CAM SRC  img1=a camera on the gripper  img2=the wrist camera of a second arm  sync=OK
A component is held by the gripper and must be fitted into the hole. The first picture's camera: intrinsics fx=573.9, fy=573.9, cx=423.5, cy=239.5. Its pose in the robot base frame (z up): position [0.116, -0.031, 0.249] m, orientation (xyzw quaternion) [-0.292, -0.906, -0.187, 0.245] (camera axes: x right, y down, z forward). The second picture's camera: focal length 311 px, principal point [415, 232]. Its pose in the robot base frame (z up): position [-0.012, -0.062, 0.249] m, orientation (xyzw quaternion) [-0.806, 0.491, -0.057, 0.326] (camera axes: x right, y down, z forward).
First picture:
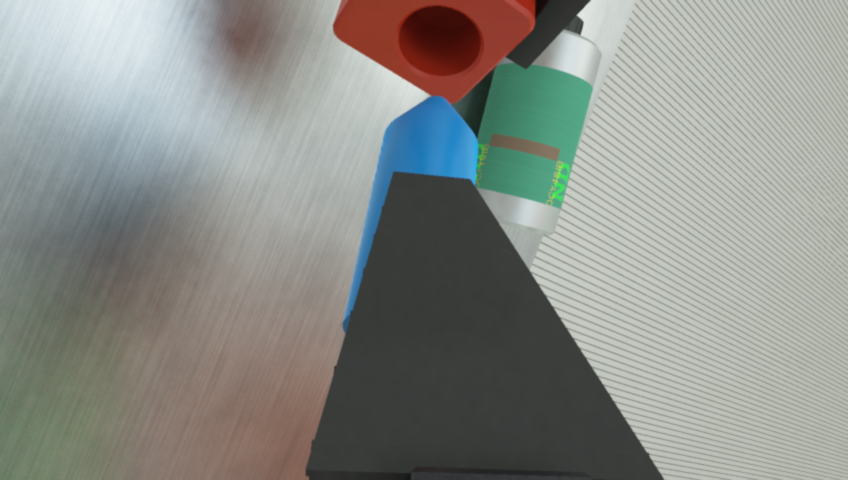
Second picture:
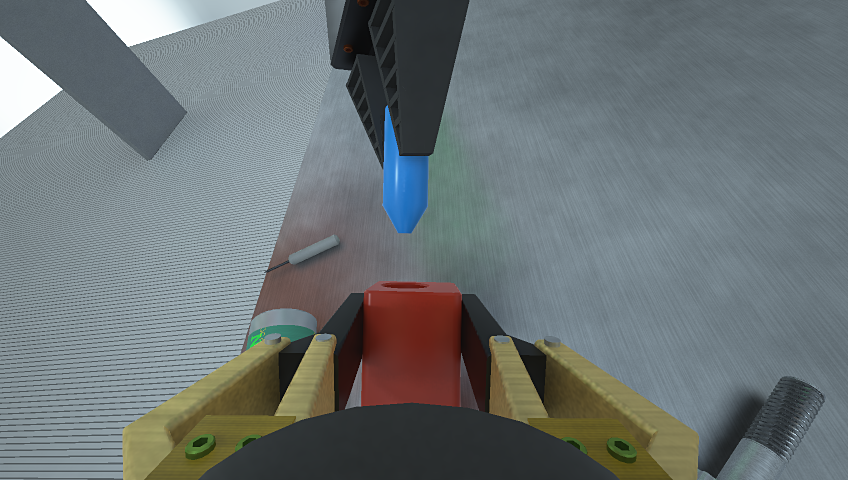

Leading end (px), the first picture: [436, 106]
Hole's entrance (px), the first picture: [438, 45]
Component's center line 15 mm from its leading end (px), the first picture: [429, 152]
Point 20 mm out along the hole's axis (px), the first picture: [430, 96]
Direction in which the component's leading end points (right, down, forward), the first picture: [0.12, -0.83, 0.55]
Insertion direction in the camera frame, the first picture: [0.12, -0.83, 0.55]
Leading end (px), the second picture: [404, 233]
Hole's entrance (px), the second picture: [405, 285]
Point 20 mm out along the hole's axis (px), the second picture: [406, 244]
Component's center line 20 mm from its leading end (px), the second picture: [405, 192]
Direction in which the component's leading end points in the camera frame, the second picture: [-0.02, 1.00, -0.04]
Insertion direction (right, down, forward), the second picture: [-0.02, 1.00, -0.04]
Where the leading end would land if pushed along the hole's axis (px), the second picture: [403, 285]
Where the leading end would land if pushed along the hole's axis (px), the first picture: [446, 39]

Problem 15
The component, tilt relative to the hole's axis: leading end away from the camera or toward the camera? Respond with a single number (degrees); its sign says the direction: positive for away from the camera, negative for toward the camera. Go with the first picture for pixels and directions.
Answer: 0

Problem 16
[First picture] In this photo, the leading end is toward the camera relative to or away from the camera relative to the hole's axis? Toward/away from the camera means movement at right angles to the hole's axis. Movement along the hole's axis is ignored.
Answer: Toward

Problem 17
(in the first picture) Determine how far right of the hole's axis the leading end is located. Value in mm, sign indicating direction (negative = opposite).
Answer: 1.8

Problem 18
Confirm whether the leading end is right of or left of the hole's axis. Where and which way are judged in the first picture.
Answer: Right

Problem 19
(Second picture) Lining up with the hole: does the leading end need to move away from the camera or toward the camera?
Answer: Away
